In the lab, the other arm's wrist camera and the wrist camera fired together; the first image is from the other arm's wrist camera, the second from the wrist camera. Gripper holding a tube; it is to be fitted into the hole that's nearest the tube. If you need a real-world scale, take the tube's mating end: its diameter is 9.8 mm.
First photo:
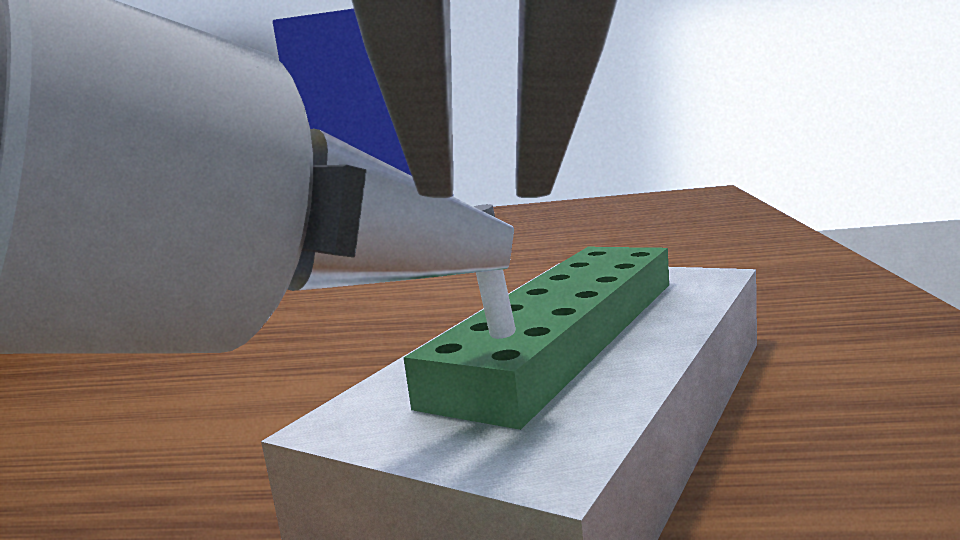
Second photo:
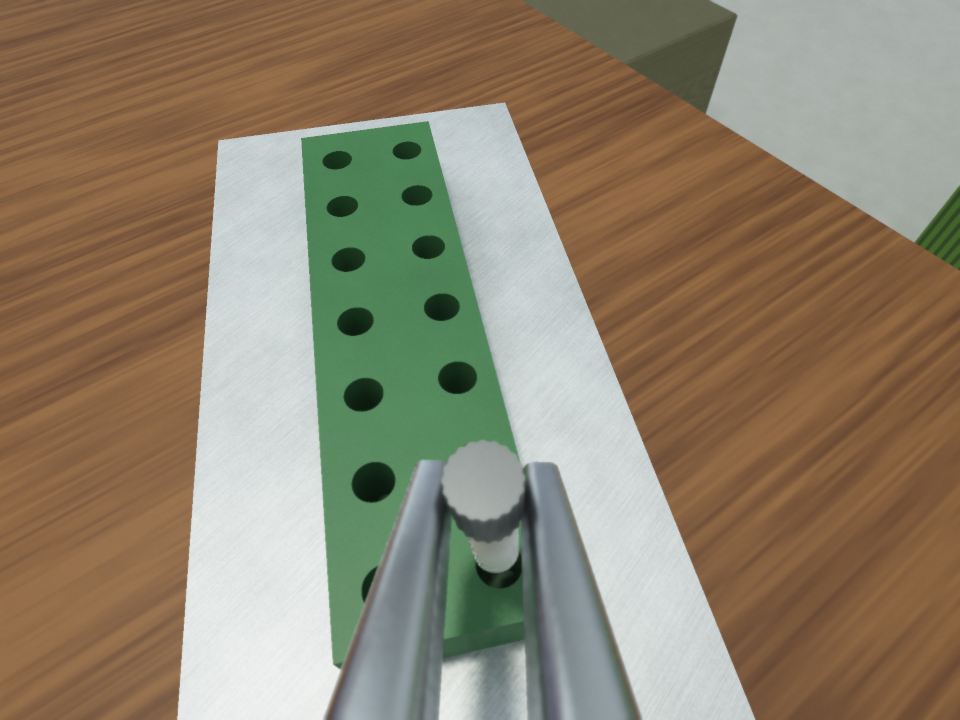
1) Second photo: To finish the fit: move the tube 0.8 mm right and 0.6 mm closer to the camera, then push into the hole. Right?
Not yet. Tilt the tube's top 3° right and 6° farther from the camera, pivoting on its leading end. Then make that move, and slide it straight in.
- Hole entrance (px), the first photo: (505, 354)
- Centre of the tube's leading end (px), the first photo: (503, 333)
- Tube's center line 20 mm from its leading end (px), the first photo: (492, 283)
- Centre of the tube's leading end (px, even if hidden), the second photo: (495, 550)
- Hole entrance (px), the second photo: (499, 563)
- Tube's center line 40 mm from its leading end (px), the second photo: (486, 495)
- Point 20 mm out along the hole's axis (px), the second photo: (500, 534)
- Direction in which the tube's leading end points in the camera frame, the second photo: [0.06, 0.49, 0.87]
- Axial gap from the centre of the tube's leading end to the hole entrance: 8.0 mm
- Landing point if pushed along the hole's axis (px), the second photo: (495, 561)
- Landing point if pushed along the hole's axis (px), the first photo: (505, 354)
